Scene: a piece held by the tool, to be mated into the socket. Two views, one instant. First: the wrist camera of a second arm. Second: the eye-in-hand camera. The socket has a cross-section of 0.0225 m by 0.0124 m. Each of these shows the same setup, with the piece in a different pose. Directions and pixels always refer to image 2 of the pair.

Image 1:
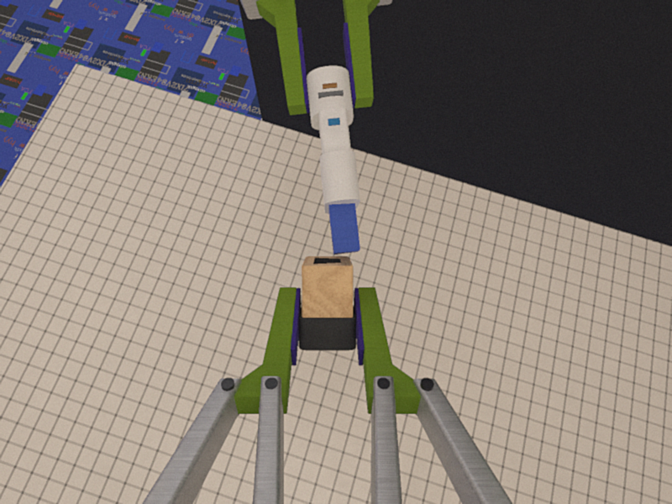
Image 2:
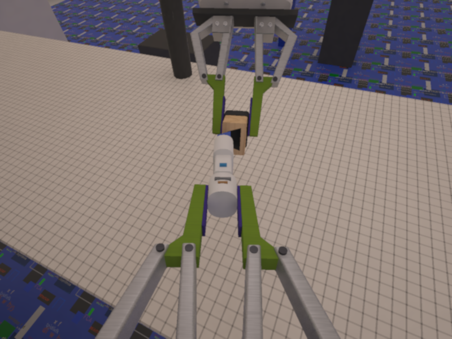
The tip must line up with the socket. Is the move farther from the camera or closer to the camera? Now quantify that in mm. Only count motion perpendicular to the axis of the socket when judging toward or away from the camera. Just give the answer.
Closer, 2.9 mm
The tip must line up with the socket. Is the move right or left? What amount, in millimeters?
Right, 8.4 mm
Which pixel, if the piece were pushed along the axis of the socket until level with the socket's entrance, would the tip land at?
(224, 139)

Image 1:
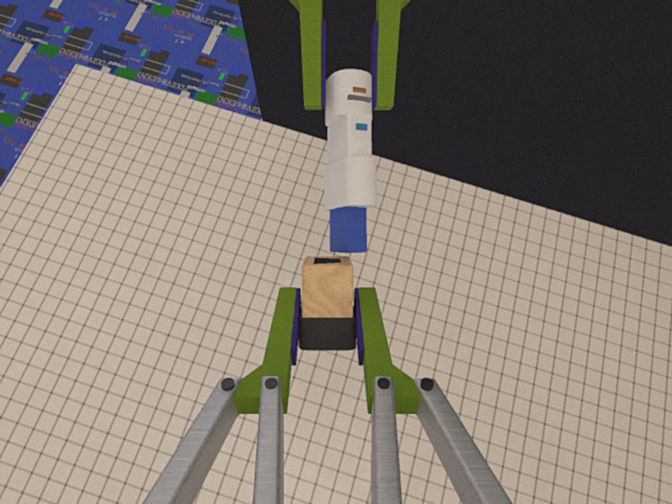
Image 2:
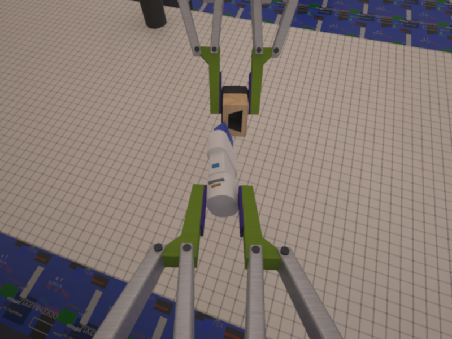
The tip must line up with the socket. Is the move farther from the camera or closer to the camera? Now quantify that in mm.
Closer, 9.0 mm
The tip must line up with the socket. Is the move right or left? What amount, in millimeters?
Right, 11.2 mm
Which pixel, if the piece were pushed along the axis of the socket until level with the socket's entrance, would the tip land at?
(222, 130)

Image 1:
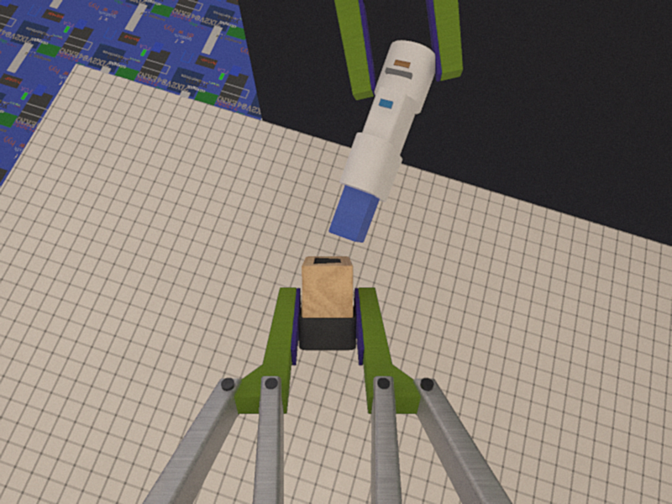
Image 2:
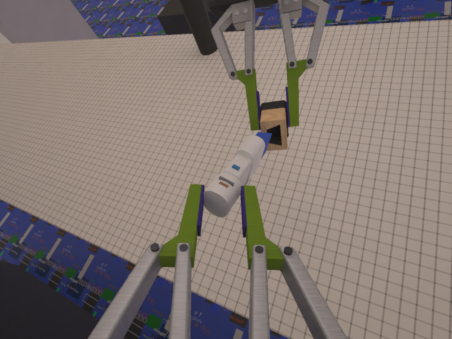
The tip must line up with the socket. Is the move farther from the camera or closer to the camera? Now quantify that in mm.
Farther, 1.8 mm
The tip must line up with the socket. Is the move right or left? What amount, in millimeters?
Right, 9.5 mm
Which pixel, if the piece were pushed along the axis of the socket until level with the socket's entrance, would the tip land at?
(263, 133)

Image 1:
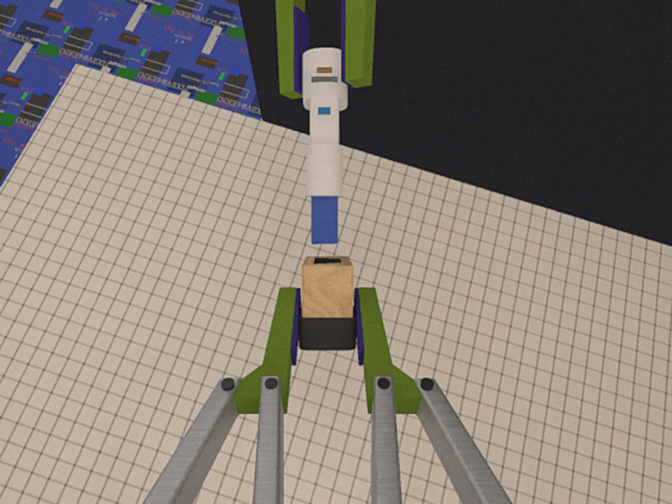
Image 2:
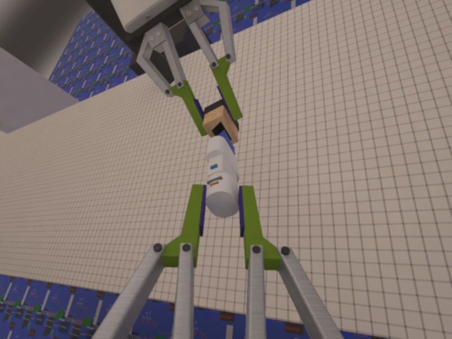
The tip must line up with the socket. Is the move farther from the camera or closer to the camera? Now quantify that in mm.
Closer, 3.2 mm
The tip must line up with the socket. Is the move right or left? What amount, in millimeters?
Left, 3.0 mm
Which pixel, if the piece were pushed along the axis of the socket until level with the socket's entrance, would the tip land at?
(223, 136)
